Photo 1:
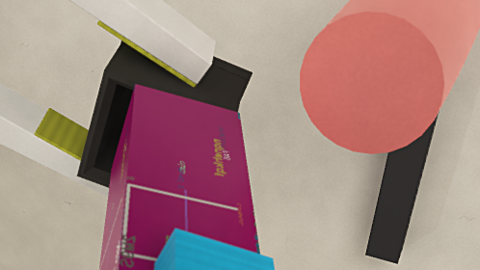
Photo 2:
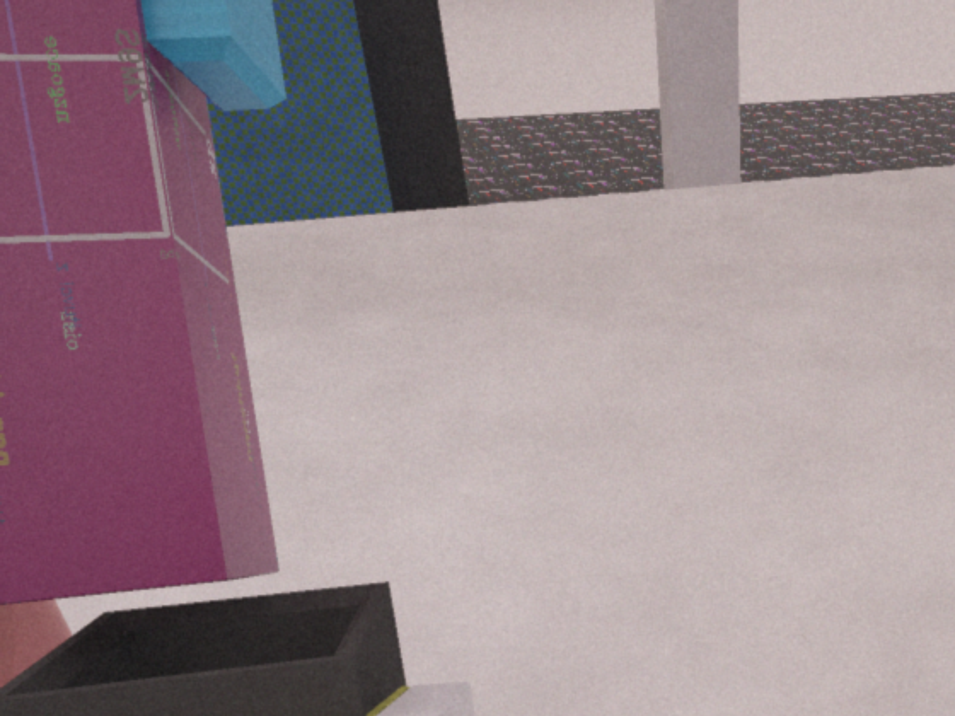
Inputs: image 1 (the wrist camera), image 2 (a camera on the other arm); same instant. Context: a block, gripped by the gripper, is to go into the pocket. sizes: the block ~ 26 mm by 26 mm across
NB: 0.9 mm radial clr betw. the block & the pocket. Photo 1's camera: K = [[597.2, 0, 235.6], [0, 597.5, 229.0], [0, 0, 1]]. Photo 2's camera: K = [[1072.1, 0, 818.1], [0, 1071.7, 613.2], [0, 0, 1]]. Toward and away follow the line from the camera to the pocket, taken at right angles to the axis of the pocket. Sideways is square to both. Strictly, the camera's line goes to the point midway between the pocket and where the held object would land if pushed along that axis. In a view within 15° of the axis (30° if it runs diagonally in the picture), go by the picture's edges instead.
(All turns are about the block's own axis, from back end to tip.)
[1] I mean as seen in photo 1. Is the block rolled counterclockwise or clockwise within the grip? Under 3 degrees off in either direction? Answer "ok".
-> Counterclockwise
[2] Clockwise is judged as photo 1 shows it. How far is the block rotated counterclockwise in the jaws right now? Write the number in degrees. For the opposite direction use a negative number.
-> 7
